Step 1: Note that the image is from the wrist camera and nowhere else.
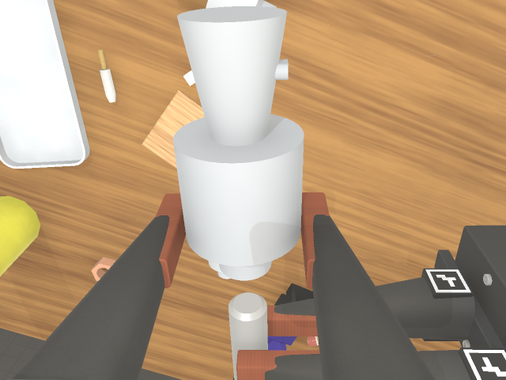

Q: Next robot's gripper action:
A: It's lined up and straight, so push it straight on.
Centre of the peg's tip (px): (247, 302)
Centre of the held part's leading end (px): (245, 263)
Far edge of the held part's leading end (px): (244, 247)
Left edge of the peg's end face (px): (232, 303)
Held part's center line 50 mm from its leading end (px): (239, 142)
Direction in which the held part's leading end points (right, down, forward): [0.03, 0.86, 0.51]
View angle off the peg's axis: 45 degrees
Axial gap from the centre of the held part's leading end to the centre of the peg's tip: 20.6 mm
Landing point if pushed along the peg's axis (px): (247, 302)
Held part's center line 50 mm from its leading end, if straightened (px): (239, 142)
